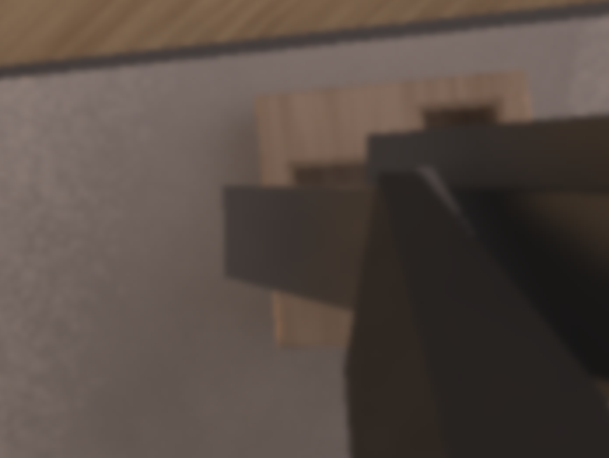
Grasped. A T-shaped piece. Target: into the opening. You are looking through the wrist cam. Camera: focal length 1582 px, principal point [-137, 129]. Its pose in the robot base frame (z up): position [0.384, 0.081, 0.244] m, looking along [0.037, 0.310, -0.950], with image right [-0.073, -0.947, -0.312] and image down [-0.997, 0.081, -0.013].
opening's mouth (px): [399, 212]
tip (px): [320, 231]
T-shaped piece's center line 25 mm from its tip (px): [402, 240]
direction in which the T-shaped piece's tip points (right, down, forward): [0.00, 0.03, 1.00]
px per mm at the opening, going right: 9.2
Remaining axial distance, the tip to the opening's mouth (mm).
Hard to tell when looking along the axis: about 5 to 25 mm. A look from the side would settle it.
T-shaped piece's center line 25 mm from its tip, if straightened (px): [309, 244]
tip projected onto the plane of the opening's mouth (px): [327, 222]
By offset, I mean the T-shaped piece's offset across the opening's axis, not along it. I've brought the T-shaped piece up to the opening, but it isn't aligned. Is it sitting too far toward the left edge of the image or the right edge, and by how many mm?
The left edge, 8 mm
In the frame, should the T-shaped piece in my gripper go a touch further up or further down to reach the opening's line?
up
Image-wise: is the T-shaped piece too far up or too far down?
Too far down
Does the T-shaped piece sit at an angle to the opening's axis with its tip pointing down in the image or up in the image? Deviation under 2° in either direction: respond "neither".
neither
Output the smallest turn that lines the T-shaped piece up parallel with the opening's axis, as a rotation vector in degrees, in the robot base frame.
[-18, 0, 0]
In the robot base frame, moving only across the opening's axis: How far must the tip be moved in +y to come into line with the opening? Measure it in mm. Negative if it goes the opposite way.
-8
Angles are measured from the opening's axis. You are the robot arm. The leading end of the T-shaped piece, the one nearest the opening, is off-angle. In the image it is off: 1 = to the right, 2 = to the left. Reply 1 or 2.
2
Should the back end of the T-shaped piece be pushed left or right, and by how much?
Left, 18°
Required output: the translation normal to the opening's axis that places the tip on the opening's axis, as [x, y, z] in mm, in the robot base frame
[0.7, -8.1, 0.0]
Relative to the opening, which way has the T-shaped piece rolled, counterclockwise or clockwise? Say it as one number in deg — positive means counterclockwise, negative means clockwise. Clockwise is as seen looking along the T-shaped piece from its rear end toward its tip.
-5
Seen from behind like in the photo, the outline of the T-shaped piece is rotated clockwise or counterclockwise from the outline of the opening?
clockwise
